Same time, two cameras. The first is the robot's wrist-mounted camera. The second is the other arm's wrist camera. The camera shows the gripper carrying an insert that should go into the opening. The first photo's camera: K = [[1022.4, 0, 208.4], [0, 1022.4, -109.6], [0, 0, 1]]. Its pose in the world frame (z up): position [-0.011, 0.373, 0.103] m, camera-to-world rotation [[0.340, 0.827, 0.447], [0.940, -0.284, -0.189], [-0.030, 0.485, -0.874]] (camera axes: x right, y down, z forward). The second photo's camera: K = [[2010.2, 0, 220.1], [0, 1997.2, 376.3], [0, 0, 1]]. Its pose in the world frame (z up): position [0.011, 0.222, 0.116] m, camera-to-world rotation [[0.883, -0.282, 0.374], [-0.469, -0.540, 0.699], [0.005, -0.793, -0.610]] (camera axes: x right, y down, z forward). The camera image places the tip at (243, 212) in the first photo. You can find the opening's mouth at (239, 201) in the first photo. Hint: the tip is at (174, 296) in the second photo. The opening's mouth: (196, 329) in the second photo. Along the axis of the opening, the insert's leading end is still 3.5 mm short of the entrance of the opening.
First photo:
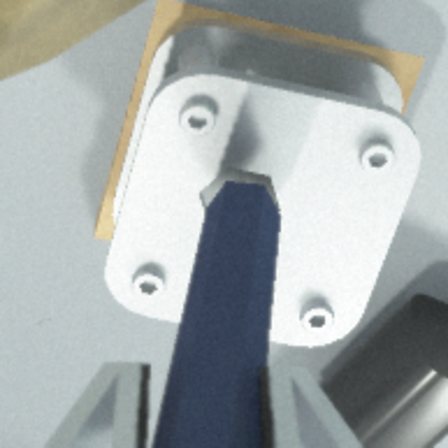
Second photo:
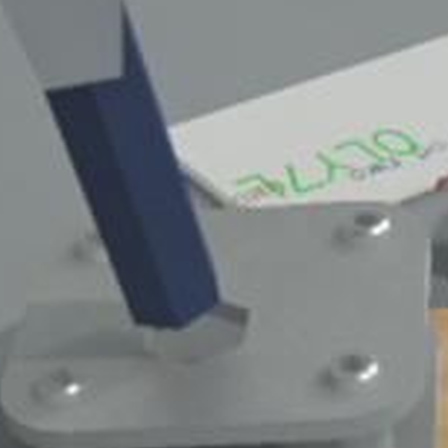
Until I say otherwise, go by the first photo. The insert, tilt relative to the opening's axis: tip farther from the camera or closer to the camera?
Farther

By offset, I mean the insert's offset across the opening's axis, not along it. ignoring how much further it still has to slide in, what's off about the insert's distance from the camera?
it's too close

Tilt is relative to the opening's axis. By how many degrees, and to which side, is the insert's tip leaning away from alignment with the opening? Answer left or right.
6.9 degrees, right

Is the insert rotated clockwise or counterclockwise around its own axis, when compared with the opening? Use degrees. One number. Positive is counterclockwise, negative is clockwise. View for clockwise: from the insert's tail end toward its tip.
12.2

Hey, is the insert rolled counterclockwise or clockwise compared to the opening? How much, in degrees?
Counterclockwise, 12.2 deg
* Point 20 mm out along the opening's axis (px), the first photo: (246, 330)
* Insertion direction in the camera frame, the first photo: [-0.01, -0.35, 0.94]
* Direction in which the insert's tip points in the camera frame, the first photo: [0.12, -0.23, 0.96]
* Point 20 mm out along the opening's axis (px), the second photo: (157, 124)
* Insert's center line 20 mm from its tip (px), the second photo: (107, 111)
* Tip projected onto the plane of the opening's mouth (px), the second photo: (181, 330)
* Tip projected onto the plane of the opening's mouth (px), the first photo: (242, 193)

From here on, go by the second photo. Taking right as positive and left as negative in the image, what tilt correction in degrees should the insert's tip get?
-6.8°

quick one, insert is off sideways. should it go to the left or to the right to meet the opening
to the right
